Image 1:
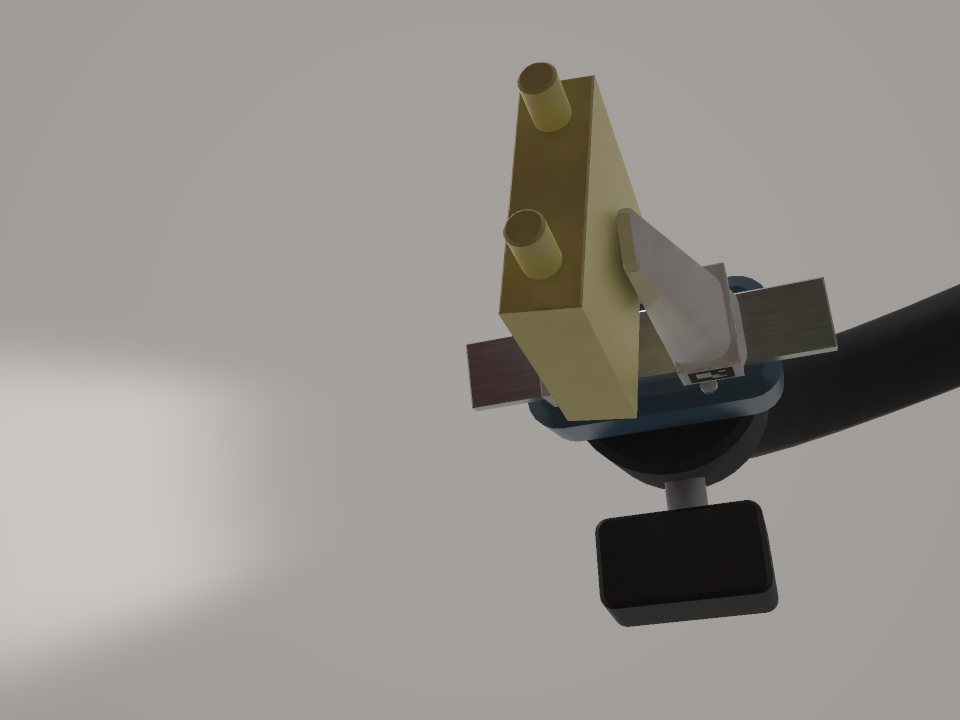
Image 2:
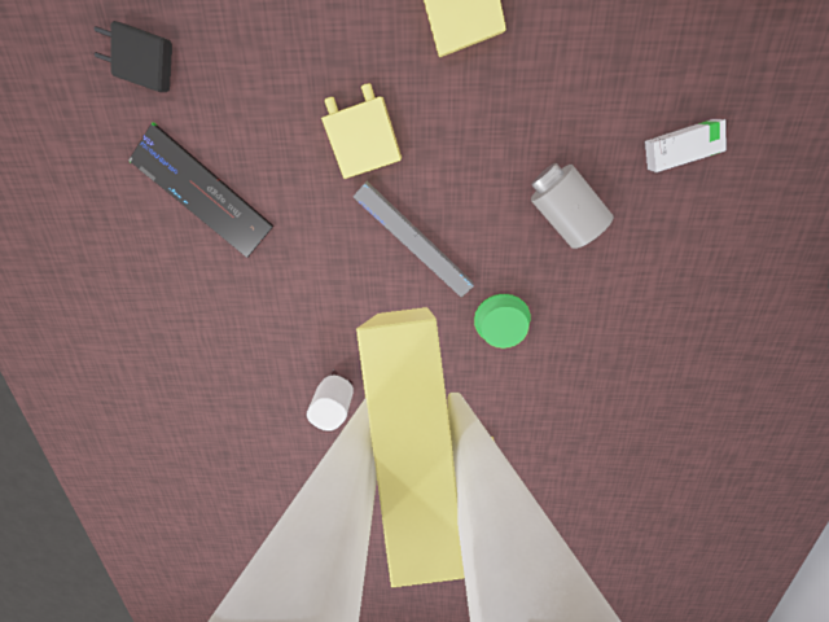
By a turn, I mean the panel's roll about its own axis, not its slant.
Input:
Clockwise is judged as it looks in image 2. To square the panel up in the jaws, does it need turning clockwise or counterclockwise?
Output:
clockwise
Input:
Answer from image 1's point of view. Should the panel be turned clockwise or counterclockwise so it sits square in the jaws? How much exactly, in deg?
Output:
7° counterclockwise
